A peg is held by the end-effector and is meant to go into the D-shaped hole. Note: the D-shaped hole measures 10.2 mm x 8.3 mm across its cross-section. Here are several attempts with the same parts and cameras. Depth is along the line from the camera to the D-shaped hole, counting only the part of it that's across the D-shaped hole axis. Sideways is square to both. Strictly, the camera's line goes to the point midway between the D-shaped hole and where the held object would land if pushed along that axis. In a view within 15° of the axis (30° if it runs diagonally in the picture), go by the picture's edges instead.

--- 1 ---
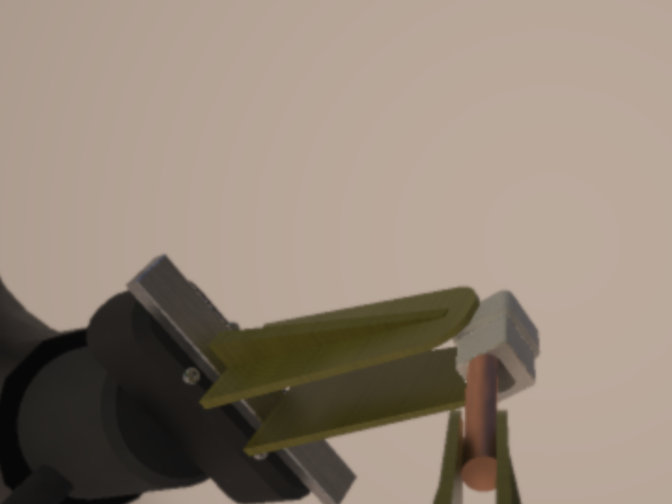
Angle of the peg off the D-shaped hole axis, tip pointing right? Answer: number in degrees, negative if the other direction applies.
0.0
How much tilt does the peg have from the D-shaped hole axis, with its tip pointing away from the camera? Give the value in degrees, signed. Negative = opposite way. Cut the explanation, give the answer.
0.0
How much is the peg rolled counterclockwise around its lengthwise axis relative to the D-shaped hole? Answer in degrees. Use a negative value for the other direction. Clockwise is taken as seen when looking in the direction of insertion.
-31.3

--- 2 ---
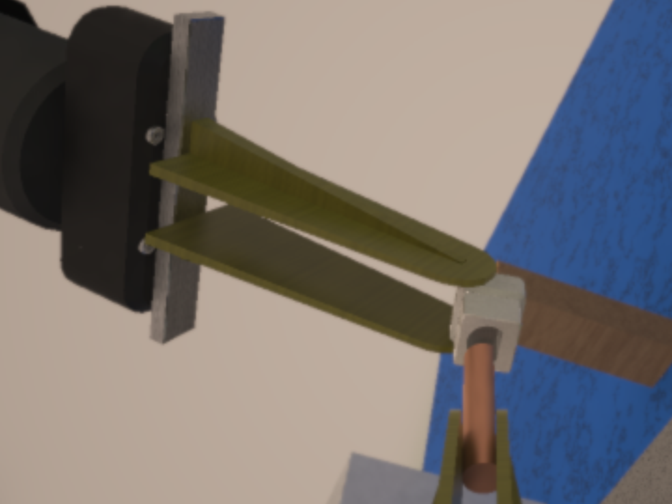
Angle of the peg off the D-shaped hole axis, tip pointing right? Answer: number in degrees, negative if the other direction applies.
-1.1
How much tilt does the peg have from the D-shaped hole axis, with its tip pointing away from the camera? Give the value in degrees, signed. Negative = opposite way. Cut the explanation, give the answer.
-9.5
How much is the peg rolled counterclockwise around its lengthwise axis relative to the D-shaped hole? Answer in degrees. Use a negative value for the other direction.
13.0

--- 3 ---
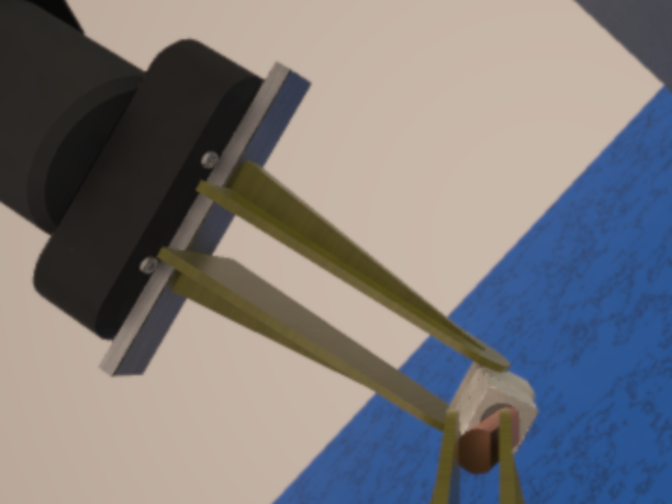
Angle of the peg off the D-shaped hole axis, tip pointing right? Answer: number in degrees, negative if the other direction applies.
12.2
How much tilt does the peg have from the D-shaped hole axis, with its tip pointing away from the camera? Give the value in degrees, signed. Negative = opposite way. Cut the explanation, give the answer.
16.7
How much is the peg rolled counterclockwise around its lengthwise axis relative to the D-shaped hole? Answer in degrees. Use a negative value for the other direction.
30.1

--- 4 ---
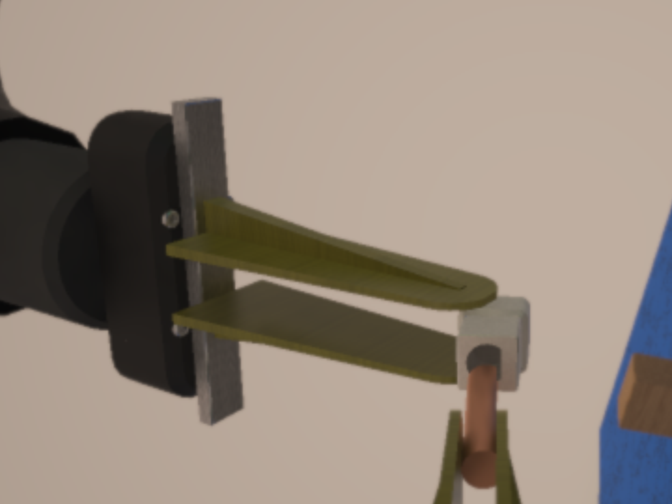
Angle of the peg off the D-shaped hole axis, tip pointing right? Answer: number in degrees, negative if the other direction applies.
-5.5
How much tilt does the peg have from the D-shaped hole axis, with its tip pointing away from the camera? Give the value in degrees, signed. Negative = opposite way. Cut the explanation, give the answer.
-1.4
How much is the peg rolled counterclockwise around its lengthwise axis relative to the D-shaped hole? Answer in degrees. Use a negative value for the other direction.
0.0

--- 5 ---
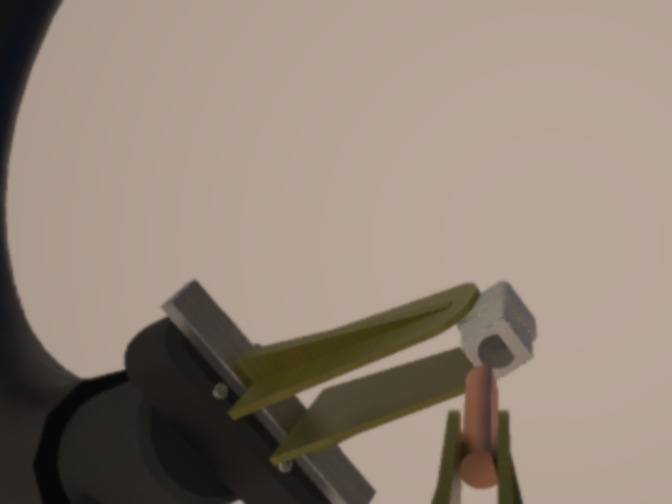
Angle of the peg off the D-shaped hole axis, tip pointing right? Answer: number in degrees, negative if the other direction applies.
0.0
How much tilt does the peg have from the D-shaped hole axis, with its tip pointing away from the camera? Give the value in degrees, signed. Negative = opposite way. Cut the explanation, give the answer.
0.0
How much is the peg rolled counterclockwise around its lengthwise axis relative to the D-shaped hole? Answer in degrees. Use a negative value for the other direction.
-21.4

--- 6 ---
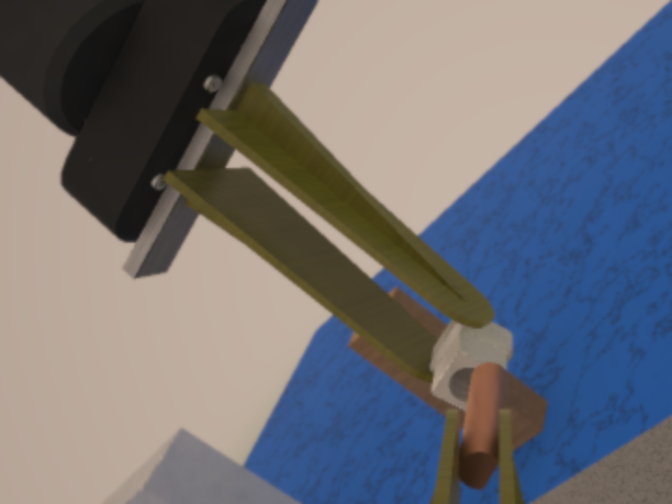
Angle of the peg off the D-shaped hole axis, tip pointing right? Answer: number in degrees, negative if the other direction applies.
1.7
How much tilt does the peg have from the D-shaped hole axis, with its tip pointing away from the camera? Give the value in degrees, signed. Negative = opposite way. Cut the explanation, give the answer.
-0.2
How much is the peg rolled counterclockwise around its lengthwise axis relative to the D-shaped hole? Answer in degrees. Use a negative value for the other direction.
3.4
